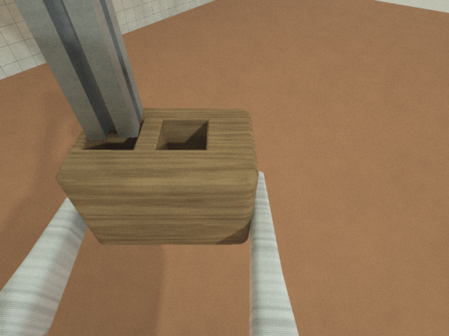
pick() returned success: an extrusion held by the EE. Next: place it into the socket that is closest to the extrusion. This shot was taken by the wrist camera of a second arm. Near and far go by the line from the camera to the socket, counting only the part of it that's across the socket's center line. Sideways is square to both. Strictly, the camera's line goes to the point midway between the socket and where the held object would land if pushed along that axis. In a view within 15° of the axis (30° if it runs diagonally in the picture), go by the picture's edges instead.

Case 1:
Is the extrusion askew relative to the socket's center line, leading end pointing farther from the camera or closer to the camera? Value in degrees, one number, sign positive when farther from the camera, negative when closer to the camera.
1
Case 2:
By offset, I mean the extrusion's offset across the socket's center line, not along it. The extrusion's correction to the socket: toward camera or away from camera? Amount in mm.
Toward camera, 4.7 mm.
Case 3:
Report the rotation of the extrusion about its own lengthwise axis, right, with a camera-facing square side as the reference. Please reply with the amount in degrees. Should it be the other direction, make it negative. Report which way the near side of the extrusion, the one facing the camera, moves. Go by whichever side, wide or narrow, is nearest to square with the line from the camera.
-23
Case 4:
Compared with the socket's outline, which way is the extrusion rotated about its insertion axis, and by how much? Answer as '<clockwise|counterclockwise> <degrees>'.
counterclockwise 4
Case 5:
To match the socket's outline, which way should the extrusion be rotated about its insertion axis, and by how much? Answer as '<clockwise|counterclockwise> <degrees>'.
clockwise 4
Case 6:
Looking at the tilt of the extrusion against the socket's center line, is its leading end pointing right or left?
right
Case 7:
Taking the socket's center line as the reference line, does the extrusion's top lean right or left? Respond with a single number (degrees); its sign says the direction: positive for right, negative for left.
-2
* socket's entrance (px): (114, 132)
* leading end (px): (117, 123)
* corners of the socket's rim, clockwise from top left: (97, 118), (143, 118), (132, 148), (81, 148)
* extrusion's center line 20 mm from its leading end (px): (101, 82)
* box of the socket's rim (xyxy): [81, 118, 143, 148]
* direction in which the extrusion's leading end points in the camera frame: [0.01, 0.67, 0.74]
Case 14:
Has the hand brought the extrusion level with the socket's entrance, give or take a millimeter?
yes
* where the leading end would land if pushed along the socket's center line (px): (118, 125)
